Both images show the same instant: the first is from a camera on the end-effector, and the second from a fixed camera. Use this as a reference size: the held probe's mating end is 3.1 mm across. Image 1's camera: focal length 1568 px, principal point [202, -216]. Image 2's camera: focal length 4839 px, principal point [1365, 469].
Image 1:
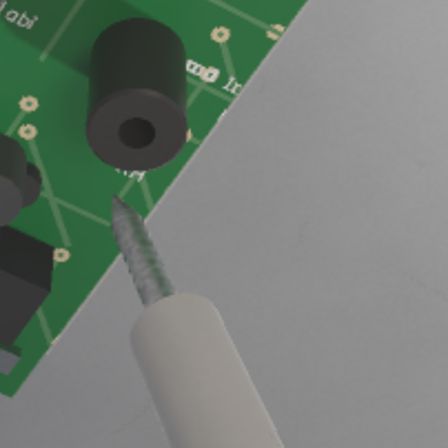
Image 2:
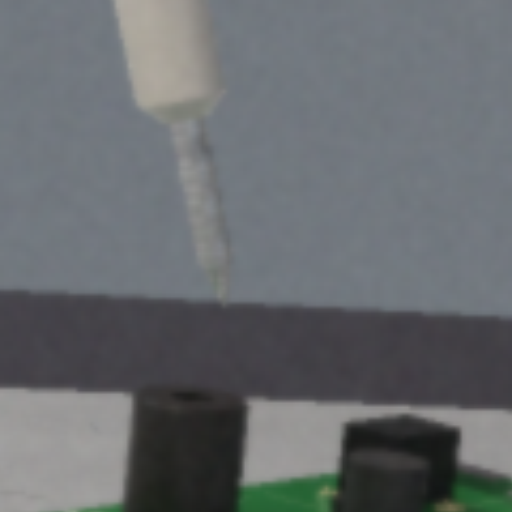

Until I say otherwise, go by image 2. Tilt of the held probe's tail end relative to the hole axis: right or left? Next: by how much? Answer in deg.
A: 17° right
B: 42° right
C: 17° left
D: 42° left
C

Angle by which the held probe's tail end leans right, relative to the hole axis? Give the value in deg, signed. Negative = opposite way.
-17

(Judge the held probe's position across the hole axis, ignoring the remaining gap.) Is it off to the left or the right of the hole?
right

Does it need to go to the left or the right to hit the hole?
left

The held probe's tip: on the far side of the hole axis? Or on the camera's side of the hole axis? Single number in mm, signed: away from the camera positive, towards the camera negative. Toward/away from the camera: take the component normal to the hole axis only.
0
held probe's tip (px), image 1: [114, 196]
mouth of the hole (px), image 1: [136, 133]
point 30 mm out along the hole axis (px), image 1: [131, 351]
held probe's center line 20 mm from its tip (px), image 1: [176, 335]
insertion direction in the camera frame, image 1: [-0.02, -0.42, 0.91]
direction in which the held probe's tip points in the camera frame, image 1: [-0.32, -0.37, 0.87]
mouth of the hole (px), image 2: [191, 397]
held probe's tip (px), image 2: [225, 305]
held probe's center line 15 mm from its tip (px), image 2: [192, 146]
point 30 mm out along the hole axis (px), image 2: [224, 75]
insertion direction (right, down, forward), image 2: [-0.15, 0.97, 0.19]
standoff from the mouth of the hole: 9 mm
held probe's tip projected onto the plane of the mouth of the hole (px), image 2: [216, 398]
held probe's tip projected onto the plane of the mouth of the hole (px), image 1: [116, 139]

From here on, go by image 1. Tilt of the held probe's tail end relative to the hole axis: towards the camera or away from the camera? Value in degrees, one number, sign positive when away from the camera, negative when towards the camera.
-3

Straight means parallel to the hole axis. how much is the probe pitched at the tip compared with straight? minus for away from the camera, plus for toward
-3°

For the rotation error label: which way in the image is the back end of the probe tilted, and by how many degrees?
Right, 17°
